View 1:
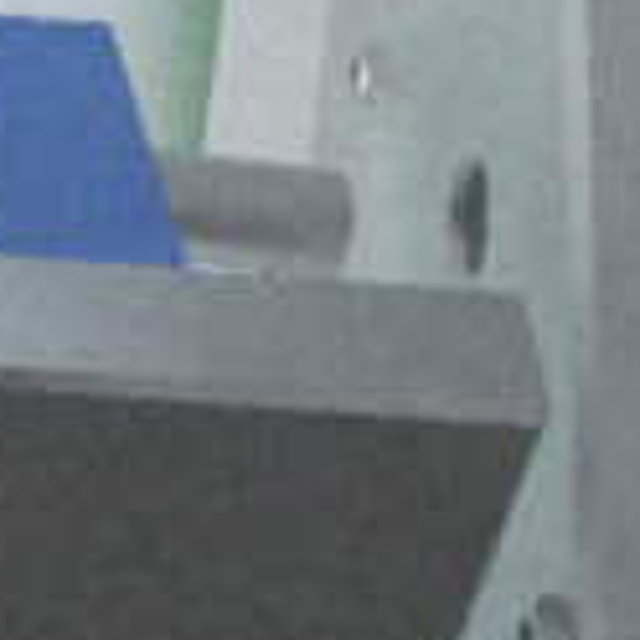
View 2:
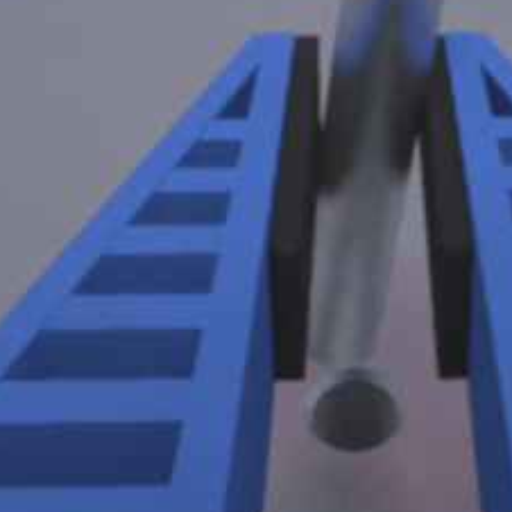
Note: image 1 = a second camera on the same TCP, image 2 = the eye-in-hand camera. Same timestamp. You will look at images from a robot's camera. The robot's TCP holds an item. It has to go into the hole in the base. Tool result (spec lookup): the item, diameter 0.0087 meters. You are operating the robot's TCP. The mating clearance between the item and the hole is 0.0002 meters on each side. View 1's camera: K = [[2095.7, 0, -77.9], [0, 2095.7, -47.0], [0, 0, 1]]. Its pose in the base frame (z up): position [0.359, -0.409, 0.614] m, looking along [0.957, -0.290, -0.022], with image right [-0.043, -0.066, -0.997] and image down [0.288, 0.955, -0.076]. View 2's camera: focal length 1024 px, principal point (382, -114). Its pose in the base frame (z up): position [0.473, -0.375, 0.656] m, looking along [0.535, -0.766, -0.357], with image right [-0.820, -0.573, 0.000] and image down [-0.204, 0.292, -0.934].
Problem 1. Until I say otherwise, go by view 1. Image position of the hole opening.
(468, 218)

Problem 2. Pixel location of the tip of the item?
(331, 224)

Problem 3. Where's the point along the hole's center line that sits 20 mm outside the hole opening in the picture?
(215, 199)

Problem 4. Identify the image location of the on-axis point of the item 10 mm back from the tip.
(211, 210)

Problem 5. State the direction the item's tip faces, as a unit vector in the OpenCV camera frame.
[0.98, 0.14, 0.17]

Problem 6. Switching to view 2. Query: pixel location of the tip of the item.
(336, 331)

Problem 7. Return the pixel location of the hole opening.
(354, 408)

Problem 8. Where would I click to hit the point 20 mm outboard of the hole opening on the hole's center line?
(353, 256)

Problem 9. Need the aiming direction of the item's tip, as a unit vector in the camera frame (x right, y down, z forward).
[-0.14, 0.90, 0.42]

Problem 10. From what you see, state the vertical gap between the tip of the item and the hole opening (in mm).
10.5 mm

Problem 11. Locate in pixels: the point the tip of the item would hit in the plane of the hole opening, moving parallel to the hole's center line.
(338, 408)

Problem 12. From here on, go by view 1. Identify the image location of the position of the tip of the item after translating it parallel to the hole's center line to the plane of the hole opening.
(462, 234)

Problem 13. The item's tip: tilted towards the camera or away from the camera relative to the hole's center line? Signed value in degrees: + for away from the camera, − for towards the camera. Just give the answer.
9

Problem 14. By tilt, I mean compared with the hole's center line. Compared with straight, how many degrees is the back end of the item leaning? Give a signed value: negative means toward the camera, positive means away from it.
-9°

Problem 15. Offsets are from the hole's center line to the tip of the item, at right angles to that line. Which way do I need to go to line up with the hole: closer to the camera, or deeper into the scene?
Closer to the camera.

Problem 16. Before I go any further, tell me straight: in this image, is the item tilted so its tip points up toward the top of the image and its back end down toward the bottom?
No

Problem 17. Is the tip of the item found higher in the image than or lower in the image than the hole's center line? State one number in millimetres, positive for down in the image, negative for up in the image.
1.3
